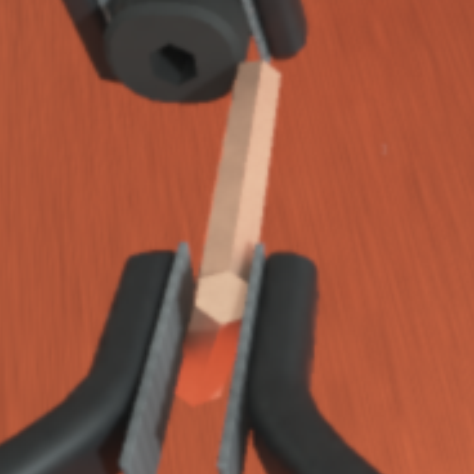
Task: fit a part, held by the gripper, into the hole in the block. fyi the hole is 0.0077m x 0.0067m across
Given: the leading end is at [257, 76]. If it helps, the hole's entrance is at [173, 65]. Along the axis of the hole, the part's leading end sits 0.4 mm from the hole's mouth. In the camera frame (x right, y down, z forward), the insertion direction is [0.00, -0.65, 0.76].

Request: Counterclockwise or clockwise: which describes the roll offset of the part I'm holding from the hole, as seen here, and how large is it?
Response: Clockwise, 18.0°.

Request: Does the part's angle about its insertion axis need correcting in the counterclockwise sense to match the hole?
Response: Yes.

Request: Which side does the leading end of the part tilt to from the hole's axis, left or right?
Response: Left

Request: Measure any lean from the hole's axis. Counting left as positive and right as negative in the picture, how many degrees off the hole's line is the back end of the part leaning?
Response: -2.0°

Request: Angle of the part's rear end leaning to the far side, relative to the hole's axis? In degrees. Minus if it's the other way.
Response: 3.9

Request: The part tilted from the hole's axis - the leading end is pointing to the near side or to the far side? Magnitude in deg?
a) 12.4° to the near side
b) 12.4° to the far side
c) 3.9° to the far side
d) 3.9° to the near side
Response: d
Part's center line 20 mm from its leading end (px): [242, 172]
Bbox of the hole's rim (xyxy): [149, 44, 197, 85]
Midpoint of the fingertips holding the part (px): [226, 269]
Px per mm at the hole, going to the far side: 5.4
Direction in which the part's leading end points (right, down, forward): [-0.01, -0.71, 0.71]
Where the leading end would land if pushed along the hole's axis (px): [258, 74]
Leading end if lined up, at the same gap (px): [173, 66]
